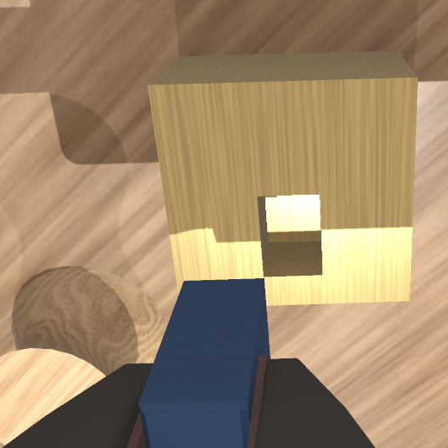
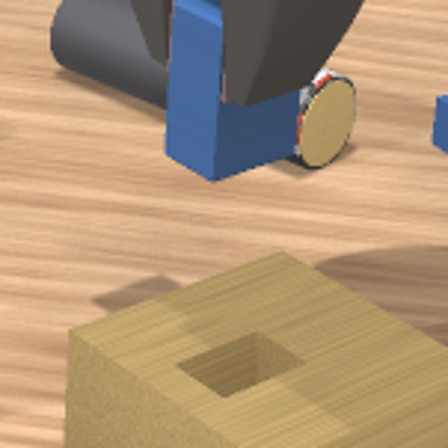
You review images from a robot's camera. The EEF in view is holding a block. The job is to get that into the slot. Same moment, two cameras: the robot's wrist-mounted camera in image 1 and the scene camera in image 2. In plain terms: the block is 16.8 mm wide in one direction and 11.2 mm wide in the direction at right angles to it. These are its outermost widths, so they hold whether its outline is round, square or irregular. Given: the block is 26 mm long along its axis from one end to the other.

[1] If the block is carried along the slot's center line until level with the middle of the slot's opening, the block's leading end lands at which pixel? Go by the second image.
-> (215, 339)

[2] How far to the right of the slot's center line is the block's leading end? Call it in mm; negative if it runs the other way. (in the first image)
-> -8.0

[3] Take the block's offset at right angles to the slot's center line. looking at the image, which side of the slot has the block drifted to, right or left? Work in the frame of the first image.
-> left

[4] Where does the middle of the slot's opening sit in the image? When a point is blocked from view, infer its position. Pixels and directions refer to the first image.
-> (291, 237)

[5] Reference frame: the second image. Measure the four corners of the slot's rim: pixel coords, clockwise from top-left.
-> (173, 364), (257, 330), (308, 363), (223, 398)

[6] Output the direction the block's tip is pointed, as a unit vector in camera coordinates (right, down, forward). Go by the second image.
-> [-0.07, 0.92, 0.38]

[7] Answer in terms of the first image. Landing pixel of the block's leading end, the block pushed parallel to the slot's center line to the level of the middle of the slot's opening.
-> (250, 230)

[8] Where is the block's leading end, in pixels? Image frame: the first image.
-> (230, 326)

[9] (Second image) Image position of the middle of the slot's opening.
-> (241, 363)

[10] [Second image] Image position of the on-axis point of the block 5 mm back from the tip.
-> (231, 128)

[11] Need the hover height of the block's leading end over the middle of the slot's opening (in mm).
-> 31.8 mm

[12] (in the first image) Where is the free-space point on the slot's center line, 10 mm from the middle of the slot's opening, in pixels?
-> (289, 262)

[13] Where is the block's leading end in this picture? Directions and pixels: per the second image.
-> (229, 158)

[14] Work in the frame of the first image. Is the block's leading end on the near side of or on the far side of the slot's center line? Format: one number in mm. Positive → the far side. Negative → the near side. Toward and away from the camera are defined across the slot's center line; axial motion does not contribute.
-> -0.1

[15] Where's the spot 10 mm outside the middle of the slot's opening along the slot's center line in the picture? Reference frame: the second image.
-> (245, 307)

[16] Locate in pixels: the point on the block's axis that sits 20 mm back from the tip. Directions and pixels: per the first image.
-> (209, 426)
